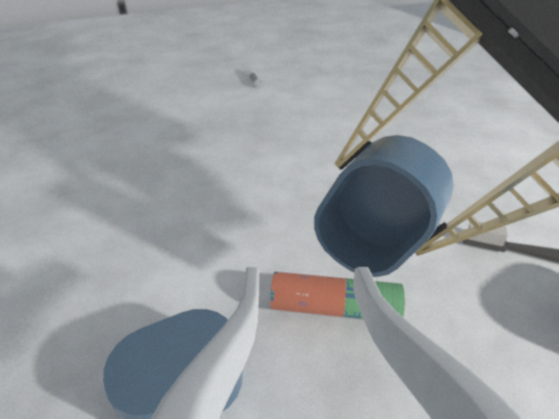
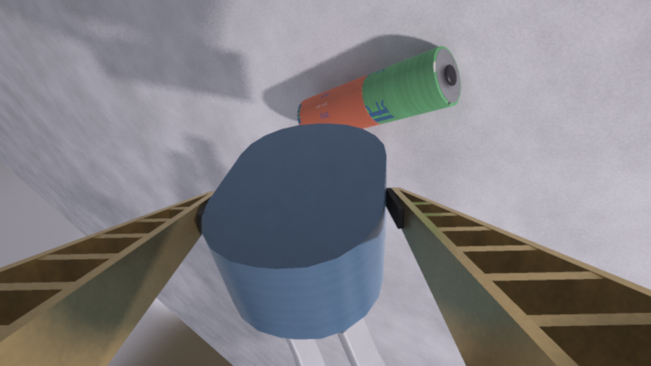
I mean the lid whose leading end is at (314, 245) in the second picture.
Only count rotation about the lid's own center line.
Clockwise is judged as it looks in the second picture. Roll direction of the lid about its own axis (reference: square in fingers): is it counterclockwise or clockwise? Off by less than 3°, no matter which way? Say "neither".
Clockwise
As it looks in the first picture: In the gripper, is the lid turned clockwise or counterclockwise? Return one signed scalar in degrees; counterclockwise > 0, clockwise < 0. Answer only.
11
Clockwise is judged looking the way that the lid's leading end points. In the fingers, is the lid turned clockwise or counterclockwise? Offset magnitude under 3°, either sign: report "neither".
Clockwise
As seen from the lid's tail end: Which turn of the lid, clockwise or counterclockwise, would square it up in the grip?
Counterclockwise
